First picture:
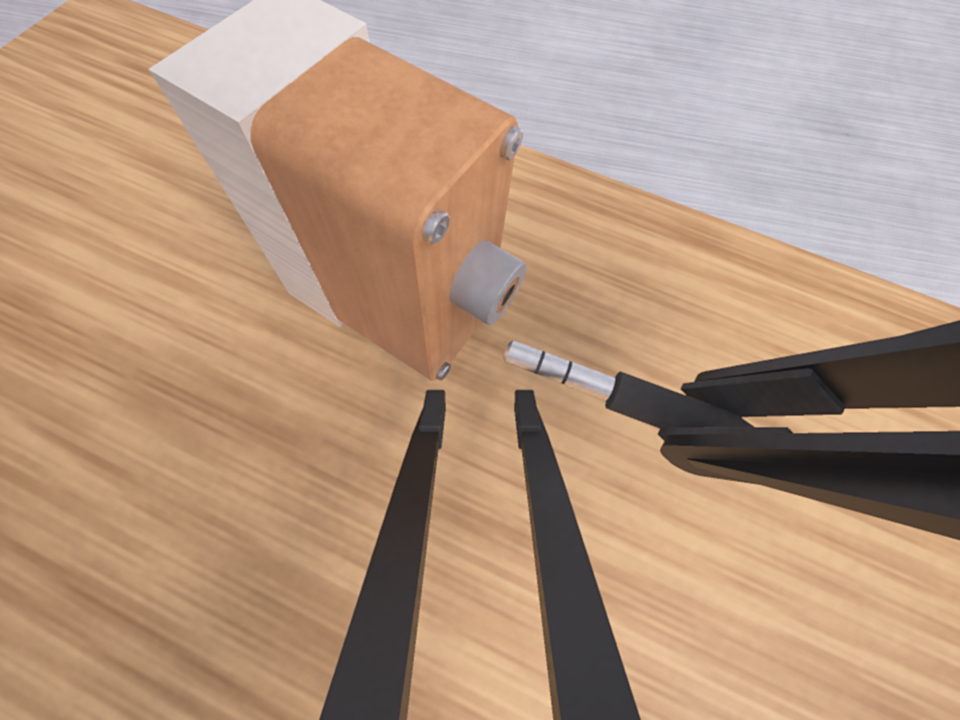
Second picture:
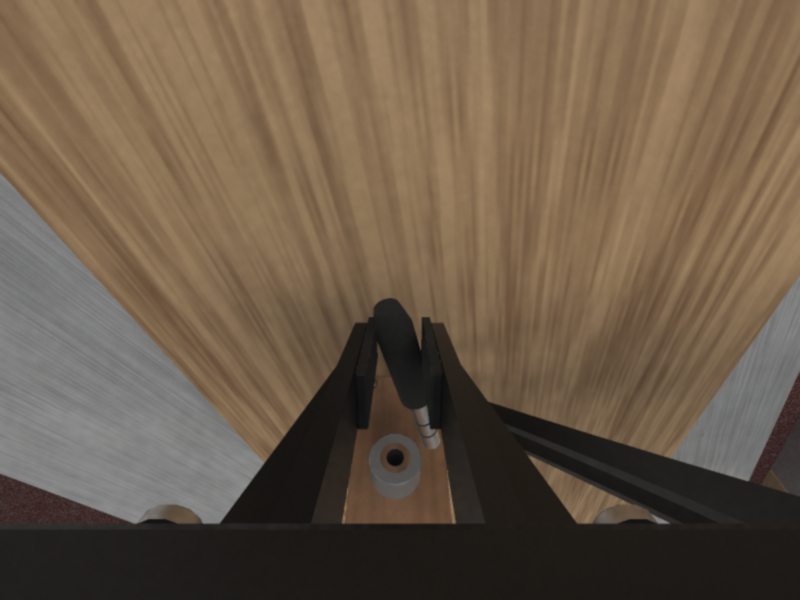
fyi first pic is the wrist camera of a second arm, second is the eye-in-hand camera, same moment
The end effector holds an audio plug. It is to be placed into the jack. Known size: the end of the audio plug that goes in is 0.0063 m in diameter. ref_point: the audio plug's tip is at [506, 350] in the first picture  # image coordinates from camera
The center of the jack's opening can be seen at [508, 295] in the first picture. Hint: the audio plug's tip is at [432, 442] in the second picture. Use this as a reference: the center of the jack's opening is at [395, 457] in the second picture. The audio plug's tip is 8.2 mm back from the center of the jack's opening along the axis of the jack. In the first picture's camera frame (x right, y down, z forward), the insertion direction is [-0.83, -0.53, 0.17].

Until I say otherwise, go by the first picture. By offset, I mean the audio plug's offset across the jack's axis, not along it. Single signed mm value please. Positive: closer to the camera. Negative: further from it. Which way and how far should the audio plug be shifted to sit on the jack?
-4.5

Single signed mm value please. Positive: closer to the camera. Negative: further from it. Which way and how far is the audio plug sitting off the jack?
4.5

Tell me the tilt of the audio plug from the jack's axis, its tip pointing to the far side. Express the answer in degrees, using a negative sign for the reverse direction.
-7

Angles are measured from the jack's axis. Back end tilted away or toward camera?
away

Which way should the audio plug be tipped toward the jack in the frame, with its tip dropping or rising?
rising

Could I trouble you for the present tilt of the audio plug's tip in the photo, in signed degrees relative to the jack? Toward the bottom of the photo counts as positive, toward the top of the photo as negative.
+11°

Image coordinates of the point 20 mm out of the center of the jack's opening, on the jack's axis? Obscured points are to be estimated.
[570, 332]

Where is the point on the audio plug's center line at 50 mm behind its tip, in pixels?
[687, 417]

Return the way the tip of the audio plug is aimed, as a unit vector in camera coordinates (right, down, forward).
[-0.93, -0.35, 0.07]

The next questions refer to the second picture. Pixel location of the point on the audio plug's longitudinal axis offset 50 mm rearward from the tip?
[402, 353]

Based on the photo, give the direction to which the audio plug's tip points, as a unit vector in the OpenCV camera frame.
[0.22, 0.75, 0.63]

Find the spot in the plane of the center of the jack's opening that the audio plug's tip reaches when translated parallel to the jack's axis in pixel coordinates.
[430, 452]

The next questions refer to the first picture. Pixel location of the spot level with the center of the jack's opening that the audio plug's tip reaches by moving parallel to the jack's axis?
[480, 334]
